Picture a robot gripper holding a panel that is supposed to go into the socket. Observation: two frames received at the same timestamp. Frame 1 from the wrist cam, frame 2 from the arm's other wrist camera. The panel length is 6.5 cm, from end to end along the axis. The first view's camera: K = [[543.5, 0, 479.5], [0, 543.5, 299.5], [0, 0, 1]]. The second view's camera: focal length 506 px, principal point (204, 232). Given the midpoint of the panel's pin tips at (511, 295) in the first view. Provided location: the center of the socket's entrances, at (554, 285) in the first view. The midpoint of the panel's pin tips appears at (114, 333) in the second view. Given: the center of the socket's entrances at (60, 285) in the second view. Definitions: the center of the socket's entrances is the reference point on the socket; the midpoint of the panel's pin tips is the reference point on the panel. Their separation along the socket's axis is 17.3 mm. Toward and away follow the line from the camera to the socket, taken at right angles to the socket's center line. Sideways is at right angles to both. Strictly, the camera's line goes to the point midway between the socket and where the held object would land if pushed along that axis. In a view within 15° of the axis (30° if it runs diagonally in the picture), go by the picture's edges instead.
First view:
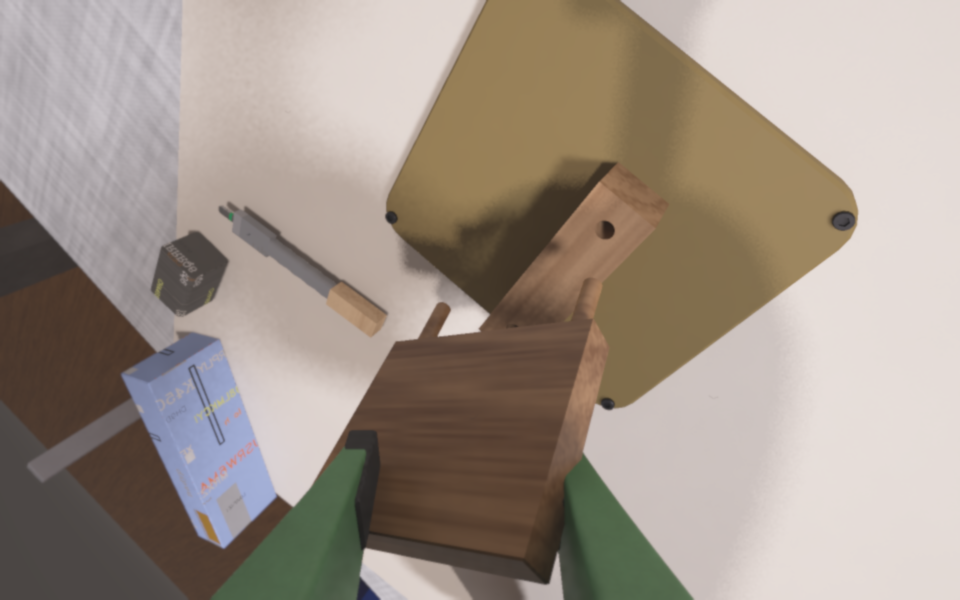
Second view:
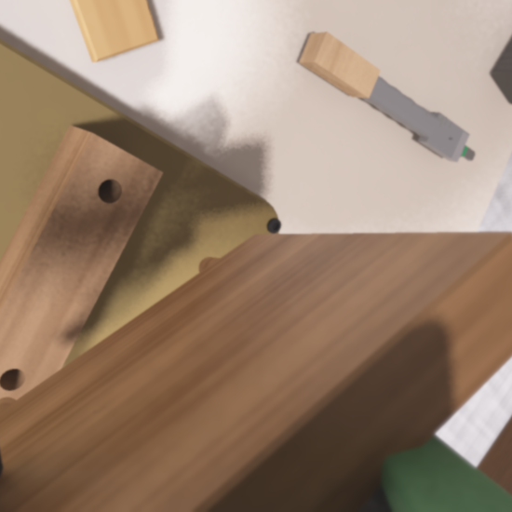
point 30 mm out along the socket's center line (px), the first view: (511, 340)
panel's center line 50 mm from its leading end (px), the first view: (434, 472)
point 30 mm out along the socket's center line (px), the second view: (104, 352)
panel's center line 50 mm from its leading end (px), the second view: (213, 425)
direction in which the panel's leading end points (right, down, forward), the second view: [-0.36, 0.01, 0.93]
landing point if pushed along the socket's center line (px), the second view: (88, 298)
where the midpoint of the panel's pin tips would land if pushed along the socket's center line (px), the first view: (536, 267)

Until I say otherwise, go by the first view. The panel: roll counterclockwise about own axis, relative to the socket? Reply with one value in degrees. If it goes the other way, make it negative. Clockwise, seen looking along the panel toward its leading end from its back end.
-34

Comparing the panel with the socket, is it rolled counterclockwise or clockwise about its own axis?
clockwise

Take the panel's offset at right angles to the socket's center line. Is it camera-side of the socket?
Yes.

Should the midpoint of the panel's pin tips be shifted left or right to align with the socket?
right

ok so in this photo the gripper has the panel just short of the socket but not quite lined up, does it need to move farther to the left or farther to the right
farther to the right

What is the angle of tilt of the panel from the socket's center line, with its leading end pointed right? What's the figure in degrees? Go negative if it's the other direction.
-14

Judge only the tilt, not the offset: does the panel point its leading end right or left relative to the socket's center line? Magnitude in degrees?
left, 14°

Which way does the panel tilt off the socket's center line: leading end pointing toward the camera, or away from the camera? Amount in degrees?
toward, 12°

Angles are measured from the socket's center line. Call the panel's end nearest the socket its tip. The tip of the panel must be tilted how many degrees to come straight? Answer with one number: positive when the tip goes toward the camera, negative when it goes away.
-12°

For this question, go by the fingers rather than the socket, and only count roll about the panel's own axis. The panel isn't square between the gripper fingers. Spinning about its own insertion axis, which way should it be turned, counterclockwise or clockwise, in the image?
clockwise

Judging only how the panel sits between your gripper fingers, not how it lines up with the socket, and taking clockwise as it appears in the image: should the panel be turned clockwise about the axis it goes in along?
Yes

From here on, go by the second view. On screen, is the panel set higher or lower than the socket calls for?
lower

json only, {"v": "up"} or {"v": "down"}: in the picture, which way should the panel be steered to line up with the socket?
{"v": "up"}
